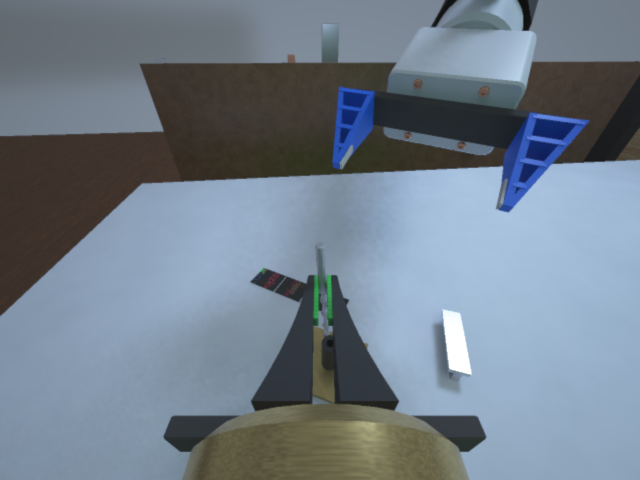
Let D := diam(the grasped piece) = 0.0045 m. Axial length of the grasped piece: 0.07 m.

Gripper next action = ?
Swing the grasped piece's rear end 3.5 degrees right, pivoting on its bottom. Shift the grasped piece 3 mm right. Then guide it straight in.
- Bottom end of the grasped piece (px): (326, 334)
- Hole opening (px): (330, 343)
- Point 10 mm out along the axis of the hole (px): (330, 334)
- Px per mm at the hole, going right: 1.6
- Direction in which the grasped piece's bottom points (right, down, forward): [0.06, 0.81, 0.58]
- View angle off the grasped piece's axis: 33.6 degrees
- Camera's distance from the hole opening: 17.3 cm
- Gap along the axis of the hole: 9 mm
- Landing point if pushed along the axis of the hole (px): (326, 342)
